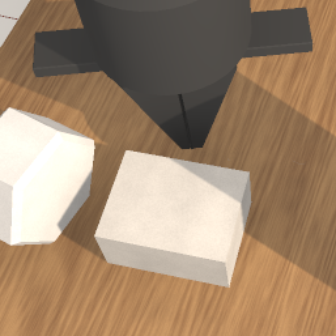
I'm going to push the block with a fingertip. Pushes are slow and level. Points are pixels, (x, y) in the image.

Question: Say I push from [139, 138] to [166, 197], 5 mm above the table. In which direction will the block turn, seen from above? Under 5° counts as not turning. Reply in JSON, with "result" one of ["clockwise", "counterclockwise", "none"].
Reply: {"result": "counterclockwise"}
